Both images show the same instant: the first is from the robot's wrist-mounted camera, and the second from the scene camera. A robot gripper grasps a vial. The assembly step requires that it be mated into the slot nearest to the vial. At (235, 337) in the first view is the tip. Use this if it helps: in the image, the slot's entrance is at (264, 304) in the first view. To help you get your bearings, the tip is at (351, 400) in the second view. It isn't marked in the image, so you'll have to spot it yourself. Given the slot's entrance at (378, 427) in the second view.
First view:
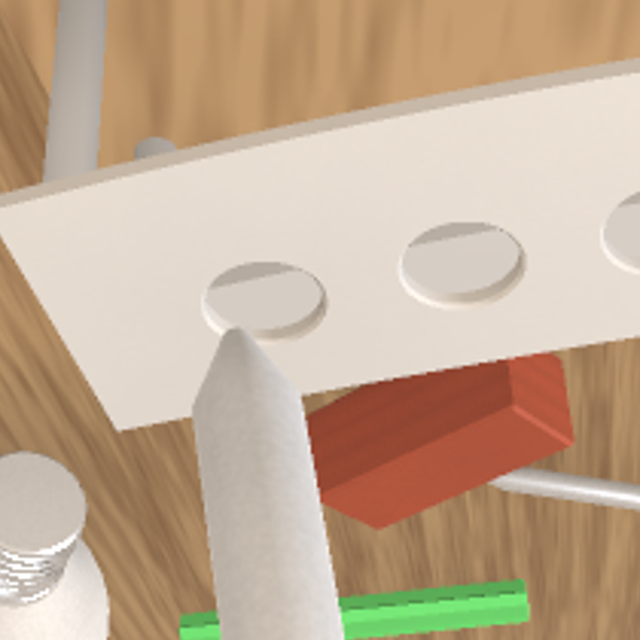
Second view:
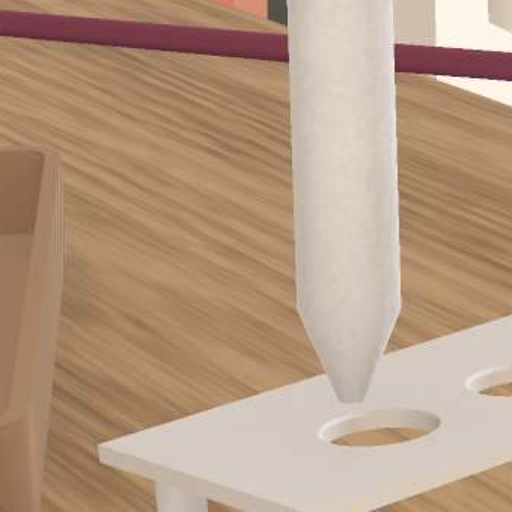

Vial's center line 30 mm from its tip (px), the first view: (276, 597)
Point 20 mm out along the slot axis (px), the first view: (269, 473)
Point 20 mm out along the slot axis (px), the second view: (356, 227)
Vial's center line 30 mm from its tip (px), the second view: (342, 91)
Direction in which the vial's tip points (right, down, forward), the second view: [0.04, 1.00, 0.09]
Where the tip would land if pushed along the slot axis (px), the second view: (355, 434)
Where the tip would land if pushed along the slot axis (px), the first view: (235, 310)

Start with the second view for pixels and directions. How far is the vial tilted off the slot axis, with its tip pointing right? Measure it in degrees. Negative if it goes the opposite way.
-5

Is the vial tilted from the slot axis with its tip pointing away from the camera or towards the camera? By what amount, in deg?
Towards, 4°

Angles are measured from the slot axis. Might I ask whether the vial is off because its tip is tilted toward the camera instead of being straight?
Yes

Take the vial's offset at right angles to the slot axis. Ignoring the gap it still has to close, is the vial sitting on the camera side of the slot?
Yes

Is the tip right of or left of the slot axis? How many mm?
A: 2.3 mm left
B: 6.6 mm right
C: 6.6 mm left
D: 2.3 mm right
A

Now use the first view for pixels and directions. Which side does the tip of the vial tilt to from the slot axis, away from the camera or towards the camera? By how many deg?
Away, 2°

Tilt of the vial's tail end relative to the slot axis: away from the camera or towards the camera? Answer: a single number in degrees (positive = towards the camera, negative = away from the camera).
2

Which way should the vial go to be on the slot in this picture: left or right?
right

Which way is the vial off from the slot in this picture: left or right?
left
